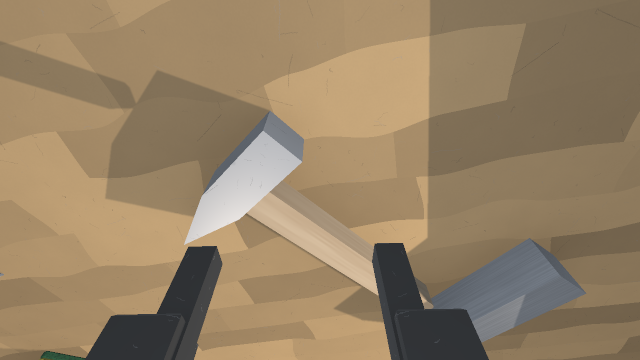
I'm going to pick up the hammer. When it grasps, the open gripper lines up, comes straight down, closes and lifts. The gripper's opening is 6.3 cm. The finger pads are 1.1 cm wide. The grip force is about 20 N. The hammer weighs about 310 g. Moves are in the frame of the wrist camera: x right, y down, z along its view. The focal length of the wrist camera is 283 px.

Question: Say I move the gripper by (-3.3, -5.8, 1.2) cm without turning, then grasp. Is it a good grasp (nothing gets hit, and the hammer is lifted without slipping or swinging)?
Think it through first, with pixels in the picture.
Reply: Open fingertips: (157, 120) and (295, 117)
Their height above the table: 1.2 cm
Way in: clear.
The fingers overlap it by 1.1 cm from their tips.
They only catch its edge, so the first finger pushes it aside.
Answer: No
